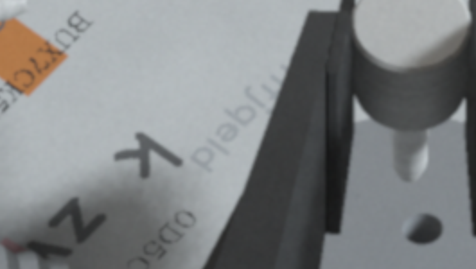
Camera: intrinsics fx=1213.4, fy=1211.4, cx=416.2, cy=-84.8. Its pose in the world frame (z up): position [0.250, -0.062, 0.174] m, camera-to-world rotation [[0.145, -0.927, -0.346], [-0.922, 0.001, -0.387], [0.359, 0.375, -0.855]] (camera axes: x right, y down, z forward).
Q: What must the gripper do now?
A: Swing the held part's tail end 3° to the left and 14° away from the viewer, pivoting on its leading end. Move the held part 1.4 mm to the right. Then guide it straight in.
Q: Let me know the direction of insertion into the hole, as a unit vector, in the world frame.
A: [-0.95, -0.26, -0.14]
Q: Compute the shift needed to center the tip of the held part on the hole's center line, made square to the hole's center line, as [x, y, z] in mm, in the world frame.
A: [0.3, -1.3, 0.6]
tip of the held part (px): (409, 172)
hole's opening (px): (422, 228)
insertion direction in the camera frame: [0.05, 0.83, 0.55]
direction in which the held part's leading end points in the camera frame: [-0.01, 0.68, 0.74]
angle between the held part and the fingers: 56°
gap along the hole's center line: 12.0 mm
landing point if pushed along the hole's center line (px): (413, 229)
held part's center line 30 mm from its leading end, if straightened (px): (396, 10)
